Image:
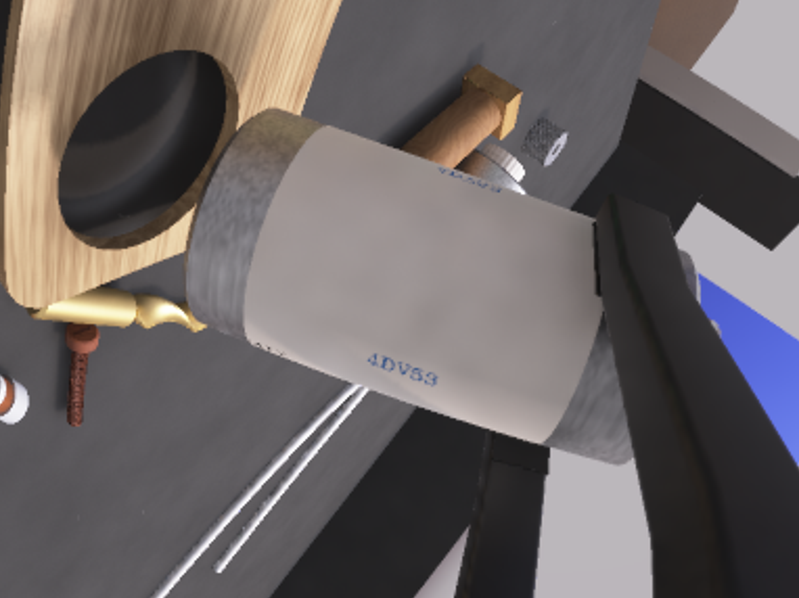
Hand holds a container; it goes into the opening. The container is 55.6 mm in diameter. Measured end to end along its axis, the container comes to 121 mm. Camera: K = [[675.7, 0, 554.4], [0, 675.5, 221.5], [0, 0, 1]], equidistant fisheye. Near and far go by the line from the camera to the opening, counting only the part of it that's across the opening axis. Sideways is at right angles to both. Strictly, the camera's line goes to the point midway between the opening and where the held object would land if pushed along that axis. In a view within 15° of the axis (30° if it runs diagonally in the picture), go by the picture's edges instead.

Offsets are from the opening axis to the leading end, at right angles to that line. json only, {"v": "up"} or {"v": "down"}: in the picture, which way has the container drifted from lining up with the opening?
{"v": "up"}

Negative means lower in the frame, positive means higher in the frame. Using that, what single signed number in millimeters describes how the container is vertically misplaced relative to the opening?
+2.8 mm

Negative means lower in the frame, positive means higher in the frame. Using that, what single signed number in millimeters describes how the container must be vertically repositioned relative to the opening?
-2.8 mm

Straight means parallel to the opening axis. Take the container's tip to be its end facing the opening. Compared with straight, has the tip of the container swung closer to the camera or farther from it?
closer

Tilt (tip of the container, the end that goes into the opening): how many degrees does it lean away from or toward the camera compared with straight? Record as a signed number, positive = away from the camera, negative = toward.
-11°

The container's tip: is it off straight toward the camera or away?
Toward, by 11°.

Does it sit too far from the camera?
Yes.

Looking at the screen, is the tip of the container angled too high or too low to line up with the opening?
Too low
